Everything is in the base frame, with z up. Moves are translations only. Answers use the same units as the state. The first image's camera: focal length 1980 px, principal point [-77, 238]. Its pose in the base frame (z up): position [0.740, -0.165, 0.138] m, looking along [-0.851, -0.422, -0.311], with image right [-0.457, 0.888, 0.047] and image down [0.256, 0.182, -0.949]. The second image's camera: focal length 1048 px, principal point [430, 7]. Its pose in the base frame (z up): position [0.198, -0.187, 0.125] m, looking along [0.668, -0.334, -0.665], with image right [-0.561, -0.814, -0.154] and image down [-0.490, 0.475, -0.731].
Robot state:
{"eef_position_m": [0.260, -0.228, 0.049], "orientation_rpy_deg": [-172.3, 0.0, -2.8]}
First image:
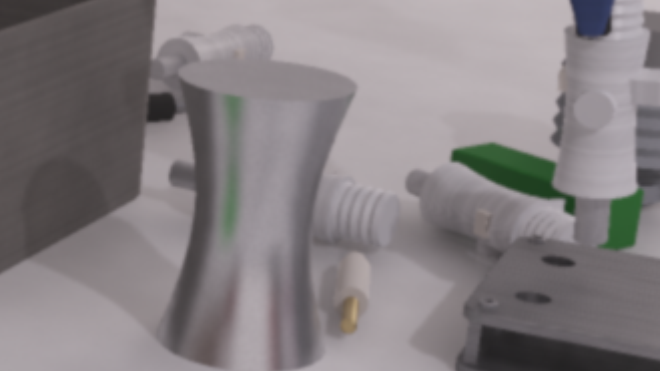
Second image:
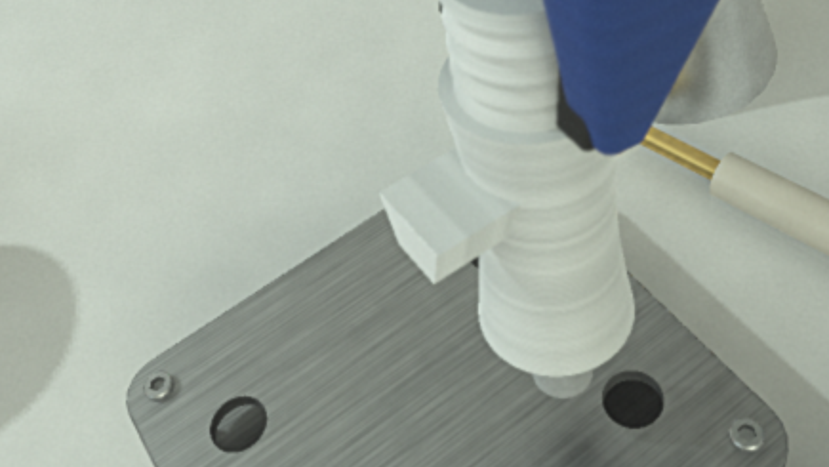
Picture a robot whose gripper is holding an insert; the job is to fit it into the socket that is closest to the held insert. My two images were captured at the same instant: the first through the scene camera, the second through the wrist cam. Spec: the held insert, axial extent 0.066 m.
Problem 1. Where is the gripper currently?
[0.260, -0.228, 0.049]
